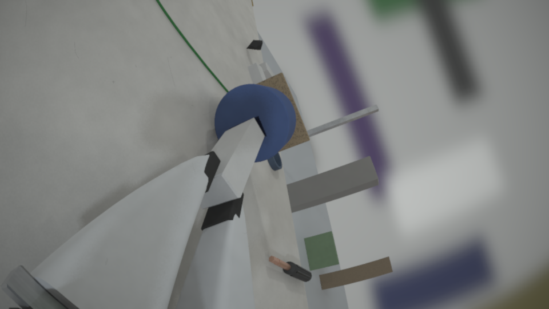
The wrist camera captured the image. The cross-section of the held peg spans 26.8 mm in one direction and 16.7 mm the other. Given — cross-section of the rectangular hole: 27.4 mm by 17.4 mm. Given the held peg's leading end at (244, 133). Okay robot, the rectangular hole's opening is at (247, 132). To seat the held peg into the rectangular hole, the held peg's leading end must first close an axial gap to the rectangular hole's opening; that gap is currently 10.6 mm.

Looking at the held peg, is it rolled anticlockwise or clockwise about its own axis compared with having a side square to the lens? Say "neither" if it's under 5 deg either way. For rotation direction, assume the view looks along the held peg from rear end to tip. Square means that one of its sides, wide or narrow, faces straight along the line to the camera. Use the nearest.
Clockwise
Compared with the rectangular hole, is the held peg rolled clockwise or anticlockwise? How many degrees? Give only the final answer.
1.8 deg anticlockwise
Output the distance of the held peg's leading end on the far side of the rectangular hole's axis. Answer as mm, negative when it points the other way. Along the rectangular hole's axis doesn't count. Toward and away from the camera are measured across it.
-2
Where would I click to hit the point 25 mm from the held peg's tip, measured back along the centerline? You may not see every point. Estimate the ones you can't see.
(236, 148)
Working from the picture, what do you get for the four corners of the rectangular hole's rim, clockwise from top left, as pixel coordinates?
(229, 128), (258, 116), (266, 135), (237, 147)
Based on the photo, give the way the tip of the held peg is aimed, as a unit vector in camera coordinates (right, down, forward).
[0.14, -0.50, 0.86]
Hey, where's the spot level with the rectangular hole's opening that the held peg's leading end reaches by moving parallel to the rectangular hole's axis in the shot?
(249, 131)
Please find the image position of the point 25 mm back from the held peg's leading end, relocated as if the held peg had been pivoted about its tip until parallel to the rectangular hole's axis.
(232, 138)
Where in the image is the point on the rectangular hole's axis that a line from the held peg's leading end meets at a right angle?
(243, 134)
